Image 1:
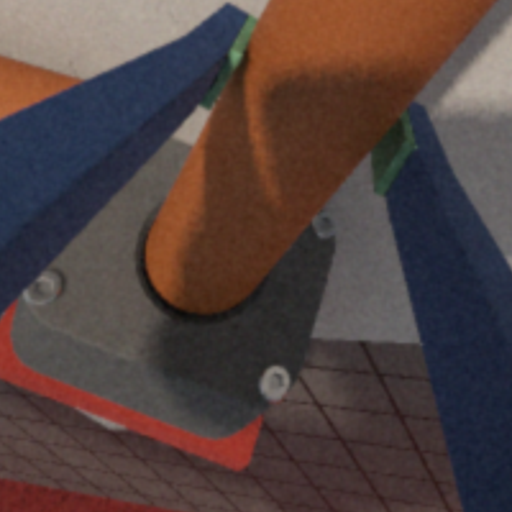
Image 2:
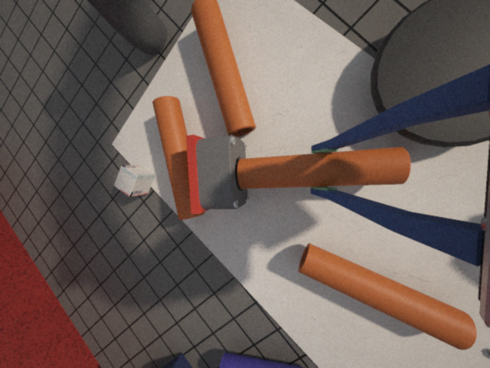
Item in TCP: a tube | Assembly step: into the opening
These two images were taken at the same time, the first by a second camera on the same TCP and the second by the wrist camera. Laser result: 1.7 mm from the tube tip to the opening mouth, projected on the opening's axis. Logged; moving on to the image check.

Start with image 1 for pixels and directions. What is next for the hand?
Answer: It's lined up and straight, so guide it straight in.
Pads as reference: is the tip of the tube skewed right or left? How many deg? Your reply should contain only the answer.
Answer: right, 2.5 degrees
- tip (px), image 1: (208, 248)
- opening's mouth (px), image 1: (207, 250)
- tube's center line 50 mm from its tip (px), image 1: (280, 141)
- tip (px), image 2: (242, 173)
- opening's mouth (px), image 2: (240, 173)
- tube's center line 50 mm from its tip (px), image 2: (298, 171)
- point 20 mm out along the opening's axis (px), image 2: (261, 172)
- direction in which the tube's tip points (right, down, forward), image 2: [-0.96, 0.03, 0.28]
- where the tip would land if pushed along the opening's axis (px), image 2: (240, 173)
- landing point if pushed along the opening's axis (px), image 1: (206, 251)
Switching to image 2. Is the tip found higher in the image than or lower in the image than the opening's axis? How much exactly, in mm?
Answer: lower, 0.1 mm
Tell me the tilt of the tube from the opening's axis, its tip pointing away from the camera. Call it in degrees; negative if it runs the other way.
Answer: +0.1
